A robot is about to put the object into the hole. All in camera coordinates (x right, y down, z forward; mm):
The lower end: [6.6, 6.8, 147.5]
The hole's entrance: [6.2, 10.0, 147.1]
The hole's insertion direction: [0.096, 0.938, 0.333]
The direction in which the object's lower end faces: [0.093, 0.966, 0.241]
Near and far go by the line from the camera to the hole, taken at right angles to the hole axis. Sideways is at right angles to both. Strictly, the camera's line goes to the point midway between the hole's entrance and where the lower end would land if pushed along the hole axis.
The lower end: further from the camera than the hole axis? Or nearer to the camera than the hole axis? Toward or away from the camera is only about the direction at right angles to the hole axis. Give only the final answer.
further
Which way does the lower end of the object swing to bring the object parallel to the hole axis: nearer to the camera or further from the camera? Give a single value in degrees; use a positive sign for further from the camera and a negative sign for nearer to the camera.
6
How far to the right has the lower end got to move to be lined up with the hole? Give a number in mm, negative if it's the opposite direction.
-1
